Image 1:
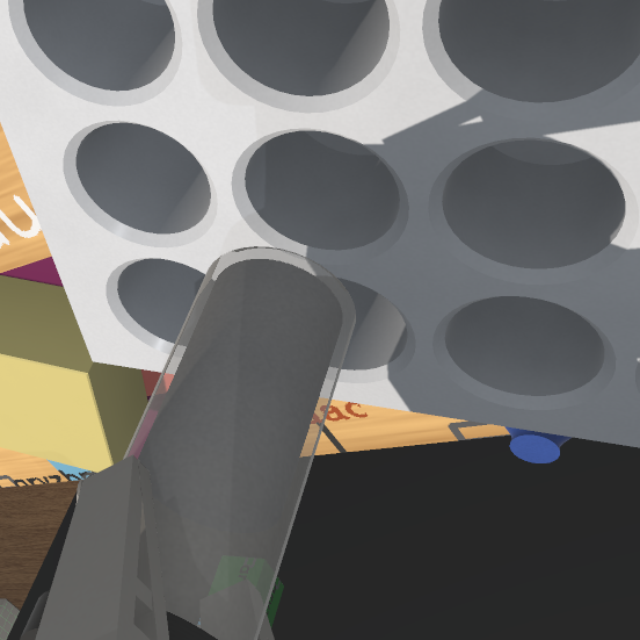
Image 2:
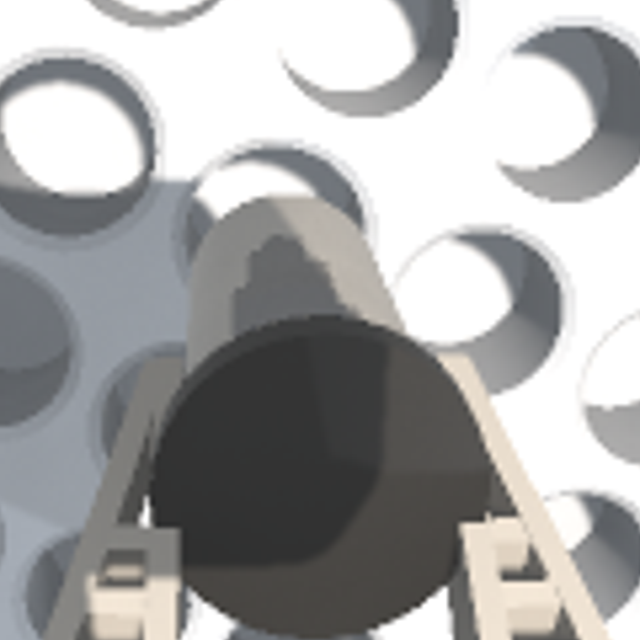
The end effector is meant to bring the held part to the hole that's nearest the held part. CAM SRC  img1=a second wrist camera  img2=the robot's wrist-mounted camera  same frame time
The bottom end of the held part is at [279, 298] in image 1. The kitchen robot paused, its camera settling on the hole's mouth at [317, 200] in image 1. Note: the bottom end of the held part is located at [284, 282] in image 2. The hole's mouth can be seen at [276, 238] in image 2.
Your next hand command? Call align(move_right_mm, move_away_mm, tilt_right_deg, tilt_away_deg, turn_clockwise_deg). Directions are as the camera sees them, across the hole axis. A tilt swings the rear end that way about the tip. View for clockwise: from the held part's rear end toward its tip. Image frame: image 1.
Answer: align(0.1, -0.1, 0, 0, 0)
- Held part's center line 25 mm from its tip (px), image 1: [235, 415]
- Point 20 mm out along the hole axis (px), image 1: [288, 277]
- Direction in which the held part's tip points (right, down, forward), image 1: [0.37, -0.71, 0.60]
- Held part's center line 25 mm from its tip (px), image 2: [294, 339]
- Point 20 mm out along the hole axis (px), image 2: [282, 273]
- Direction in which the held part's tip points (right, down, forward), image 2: [0.00, -0.12, 0.99]
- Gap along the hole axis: 25.2 mm
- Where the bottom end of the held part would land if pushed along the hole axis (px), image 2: [276, 238]
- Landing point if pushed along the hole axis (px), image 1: [317, 200]
